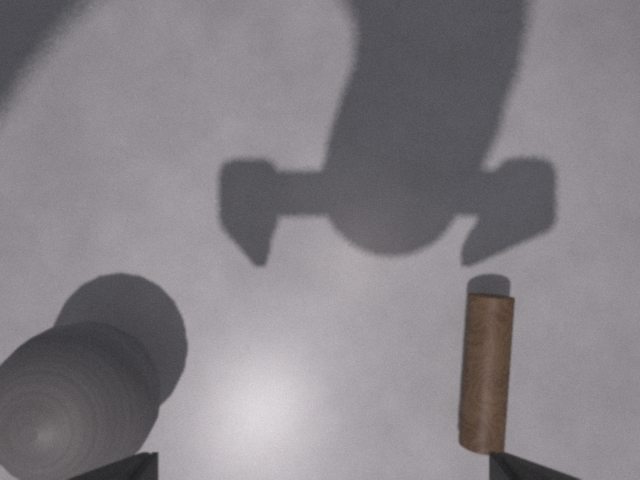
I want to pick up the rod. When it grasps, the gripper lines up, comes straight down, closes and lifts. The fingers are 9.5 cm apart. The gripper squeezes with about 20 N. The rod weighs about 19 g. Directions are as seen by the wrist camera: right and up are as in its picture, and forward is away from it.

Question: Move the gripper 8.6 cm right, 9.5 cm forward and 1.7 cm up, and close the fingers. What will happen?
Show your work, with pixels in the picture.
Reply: Open fingertips: (398, 337) and (590, 337)
Their height above the table: 2.0 cm
Way in: clear.
The fingers overlap it by 0.3 cm from their tips.
They meet a corner or a slope.
That's too steep for friction to hold.
Answer: It slips out of the fingers as they lift.

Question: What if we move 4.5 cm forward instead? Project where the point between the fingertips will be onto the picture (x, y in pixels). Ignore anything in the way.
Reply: (322, 409)

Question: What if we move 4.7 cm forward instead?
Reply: (322, 407)
